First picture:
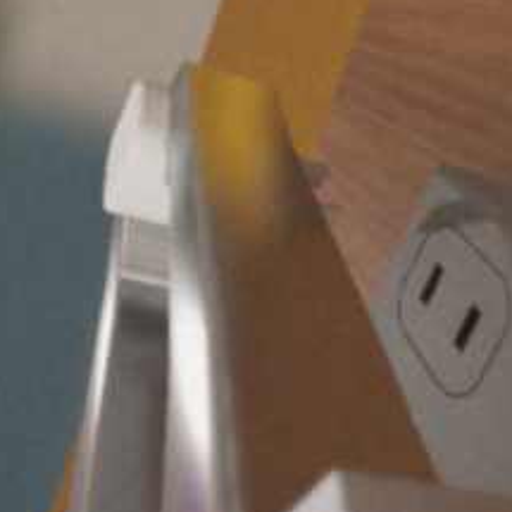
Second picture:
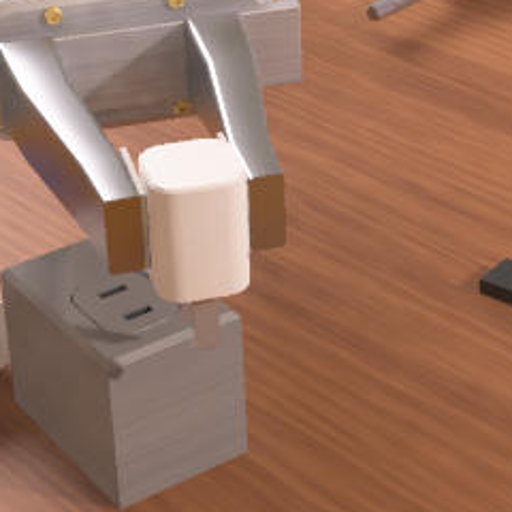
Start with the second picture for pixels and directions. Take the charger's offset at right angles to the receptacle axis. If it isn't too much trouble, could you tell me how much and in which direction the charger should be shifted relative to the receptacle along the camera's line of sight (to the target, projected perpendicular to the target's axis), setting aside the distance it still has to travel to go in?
31.3 mm away from the camera

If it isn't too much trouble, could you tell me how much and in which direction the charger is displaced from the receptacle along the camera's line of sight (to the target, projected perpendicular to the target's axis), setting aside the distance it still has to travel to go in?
31.3 mm toward the camera

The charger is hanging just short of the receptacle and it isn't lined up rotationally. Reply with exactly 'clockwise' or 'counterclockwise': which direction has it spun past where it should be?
clockwise

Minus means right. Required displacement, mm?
18.3 mm

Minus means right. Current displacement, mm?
-18.3 mm
